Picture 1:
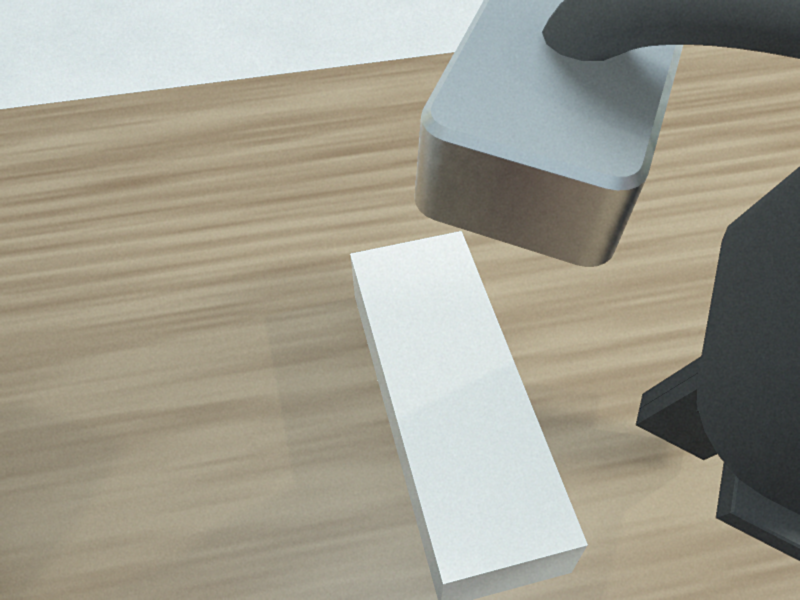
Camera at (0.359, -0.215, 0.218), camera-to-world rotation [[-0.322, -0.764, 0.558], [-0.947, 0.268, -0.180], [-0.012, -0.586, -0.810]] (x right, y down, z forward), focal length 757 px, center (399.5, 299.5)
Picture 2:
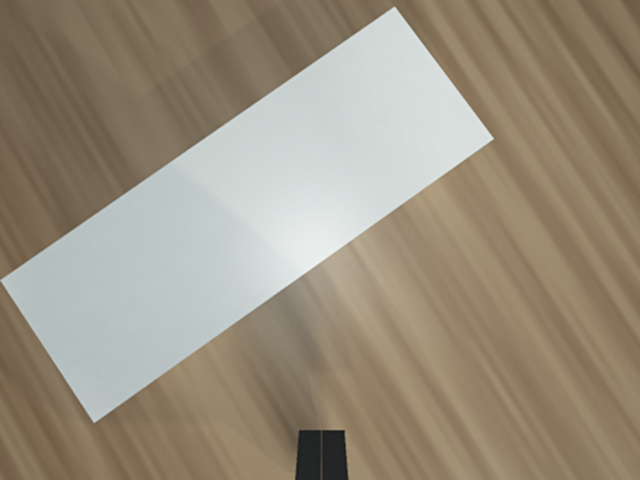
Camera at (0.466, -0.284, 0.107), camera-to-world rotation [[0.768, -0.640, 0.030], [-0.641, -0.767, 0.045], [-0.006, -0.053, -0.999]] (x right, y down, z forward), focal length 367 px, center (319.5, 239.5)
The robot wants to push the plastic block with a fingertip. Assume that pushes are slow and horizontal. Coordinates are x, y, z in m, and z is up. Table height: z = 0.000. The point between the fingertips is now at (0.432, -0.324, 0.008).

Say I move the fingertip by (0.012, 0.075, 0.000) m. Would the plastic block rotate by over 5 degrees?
Yes
